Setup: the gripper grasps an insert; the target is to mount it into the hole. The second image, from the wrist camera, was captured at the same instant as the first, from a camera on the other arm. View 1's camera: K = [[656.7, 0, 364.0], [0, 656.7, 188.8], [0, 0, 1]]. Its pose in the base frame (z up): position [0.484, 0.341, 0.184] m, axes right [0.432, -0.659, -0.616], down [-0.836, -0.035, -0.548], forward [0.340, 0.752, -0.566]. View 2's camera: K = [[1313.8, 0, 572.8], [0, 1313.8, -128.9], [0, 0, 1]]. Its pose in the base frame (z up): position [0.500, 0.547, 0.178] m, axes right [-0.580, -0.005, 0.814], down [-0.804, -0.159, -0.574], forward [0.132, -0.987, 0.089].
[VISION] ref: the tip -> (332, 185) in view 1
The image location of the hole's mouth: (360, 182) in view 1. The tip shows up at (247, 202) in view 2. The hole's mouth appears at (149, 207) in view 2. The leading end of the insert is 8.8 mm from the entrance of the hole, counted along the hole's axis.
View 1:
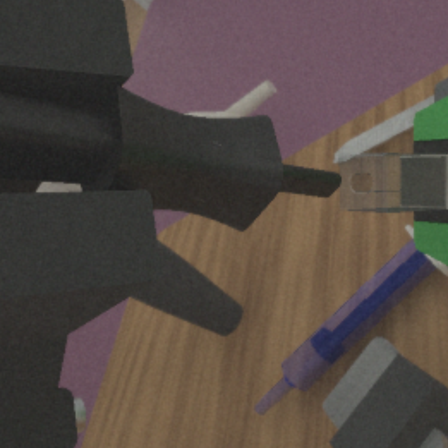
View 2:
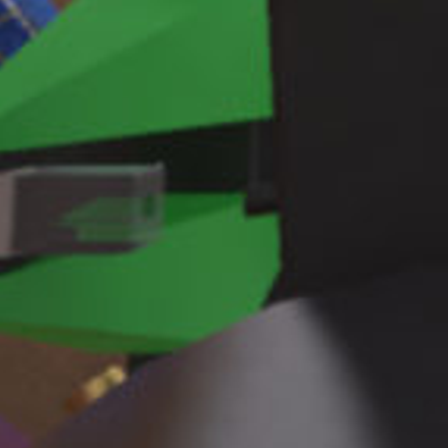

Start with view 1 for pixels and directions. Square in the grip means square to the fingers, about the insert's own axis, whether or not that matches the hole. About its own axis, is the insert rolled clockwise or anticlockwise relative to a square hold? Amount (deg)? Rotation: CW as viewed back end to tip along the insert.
anticlockwise, 18°
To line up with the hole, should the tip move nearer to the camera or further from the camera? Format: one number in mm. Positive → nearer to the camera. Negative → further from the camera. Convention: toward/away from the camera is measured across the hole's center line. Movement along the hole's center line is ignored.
-4.9
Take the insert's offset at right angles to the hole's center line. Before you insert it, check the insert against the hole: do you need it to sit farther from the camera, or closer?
Farther
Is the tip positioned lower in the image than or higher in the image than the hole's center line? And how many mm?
lower, 0.2 mm
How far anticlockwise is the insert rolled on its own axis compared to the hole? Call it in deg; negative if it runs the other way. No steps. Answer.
35
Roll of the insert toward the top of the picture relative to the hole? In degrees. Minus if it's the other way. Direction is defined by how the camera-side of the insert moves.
35
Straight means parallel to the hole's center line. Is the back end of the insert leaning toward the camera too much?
No
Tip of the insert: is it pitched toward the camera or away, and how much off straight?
Toward, 3°
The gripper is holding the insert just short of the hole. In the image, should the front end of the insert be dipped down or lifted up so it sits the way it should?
up
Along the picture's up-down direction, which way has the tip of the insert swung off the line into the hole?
Downward
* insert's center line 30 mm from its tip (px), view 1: (71, 146)
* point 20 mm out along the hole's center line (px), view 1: (229, 185)
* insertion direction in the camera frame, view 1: [0.75, -0.02, 0.66]
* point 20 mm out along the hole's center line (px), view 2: (344, 205)
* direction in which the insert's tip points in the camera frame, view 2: [-0.99, 0.16, 0.03]
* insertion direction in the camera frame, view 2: [-1.00, 0.01, 0.00]
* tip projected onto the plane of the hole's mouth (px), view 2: (164, 203)
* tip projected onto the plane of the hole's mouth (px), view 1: (385, 184)
